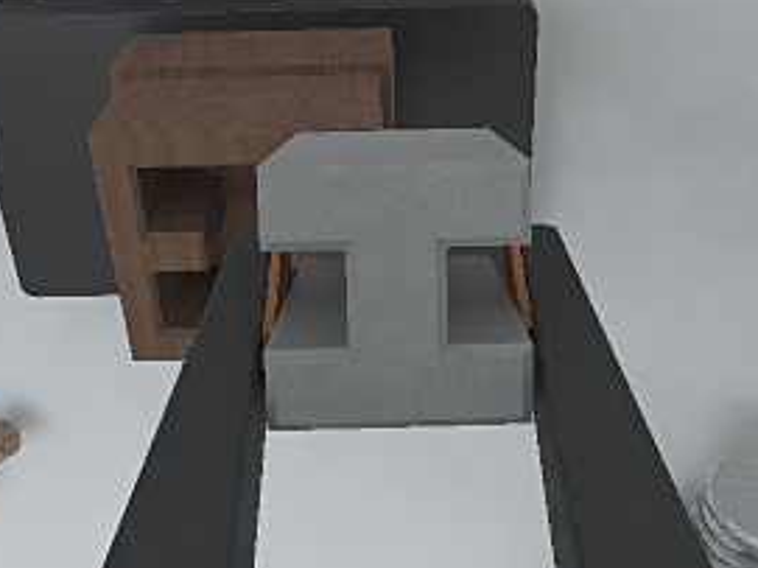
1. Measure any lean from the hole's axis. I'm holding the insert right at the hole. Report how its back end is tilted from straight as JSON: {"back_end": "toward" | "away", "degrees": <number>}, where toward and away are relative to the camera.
{"back_end": "toward", "degrees": 22}

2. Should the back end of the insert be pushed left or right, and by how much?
Right, 3°

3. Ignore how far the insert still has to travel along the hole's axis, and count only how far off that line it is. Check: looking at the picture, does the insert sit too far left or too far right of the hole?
Too far right

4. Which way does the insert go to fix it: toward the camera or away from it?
Away from the camera, 12.5 mm.
